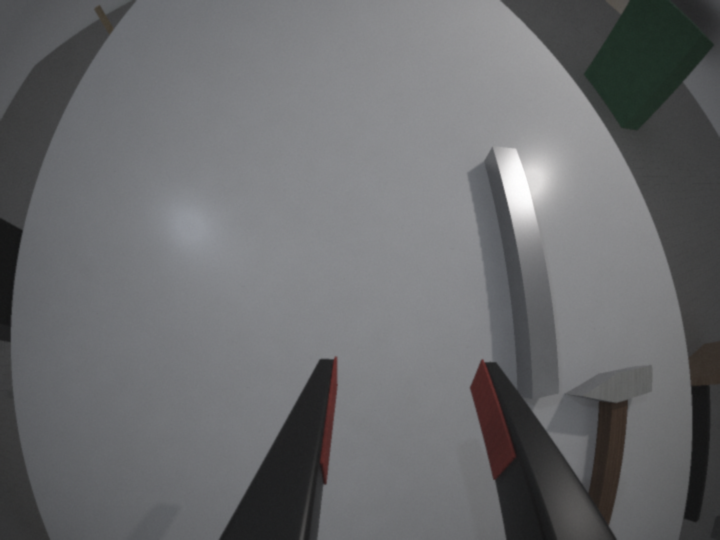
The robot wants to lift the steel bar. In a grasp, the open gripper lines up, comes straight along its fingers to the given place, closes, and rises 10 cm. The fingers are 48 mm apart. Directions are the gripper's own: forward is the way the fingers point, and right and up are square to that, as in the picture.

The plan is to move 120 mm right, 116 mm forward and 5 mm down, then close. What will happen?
A finger hits the steel bar on the way in.

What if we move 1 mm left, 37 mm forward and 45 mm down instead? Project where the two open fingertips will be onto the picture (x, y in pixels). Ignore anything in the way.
[342, 377] and [433, 380]

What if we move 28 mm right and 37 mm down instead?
[406, 431] and [508, 424]

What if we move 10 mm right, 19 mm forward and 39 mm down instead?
[362, 397] and [462, 397]

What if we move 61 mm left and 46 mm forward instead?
[223, 287] and [318, 294]
